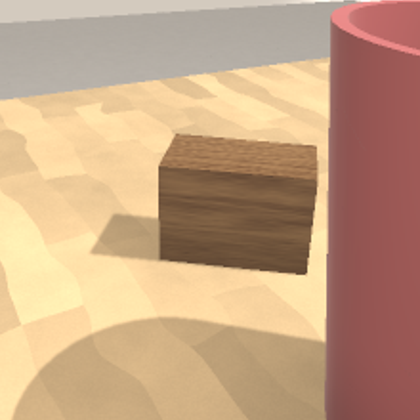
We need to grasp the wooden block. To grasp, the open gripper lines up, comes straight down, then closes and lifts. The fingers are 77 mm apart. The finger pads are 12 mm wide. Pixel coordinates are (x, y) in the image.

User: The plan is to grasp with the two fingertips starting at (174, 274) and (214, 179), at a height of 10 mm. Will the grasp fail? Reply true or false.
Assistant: false
